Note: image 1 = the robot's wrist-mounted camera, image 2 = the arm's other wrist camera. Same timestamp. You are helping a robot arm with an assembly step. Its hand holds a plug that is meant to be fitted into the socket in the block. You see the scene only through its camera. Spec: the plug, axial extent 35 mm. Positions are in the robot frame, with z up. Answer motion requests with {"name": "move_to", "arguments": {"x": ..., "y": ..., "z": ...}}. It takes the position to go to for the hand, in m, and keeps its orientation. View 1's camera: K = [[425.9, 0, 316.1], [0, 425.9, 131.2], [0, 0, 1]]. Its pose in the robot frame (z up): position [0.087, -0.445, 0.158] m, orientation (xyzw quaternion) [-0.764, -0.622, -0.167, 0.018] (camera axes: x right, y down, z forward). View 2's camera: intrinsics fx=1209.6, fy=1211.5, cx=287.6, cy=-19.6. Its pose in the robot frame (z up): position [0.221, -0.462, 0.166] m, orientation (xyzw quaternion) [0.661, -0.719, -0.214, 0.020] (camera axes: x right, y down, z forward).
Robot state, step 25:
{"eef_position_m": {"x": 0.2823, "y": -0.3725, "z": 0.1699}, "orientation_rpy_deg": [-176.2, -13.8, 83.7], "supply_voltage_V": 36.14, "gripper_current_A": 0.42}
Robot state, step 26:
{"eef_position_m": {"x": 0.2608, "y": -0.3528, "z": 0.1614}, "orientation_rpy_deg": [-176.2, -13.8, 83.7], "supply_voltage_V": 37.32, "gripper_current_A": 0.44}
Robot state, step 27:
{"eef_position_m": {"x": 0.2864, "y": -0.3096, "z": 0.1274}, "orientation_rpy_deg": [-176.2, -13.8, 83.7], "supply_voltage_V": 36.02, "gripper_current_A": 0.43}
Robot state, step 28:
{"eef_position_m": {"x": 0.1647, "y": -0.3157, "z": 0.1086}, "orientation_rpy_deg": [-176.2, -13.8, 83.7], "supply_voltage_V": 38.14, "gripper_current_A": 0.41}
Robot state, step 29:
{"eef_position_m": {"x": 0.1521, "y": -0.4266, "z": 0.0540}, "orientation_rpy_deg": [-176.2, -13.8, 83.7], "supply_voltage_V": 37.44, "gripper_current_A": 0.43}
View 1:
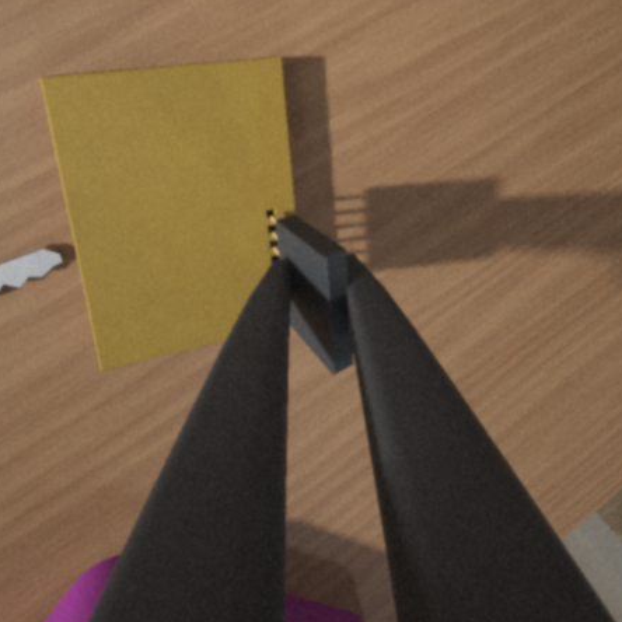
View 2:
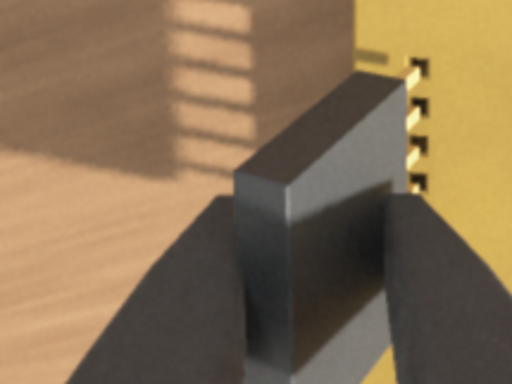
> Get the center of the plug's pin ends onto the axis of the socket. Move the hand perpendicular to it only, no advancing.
{"name": "move_to", "arguments": {"x": 0.1517, "y": -0.4267, "z": 0.0540}}

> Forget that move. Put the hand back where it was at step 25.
{"name": "move_to", "arguments": {"x": 0.2823, "y": -0.3725, "z": 0.1699}}
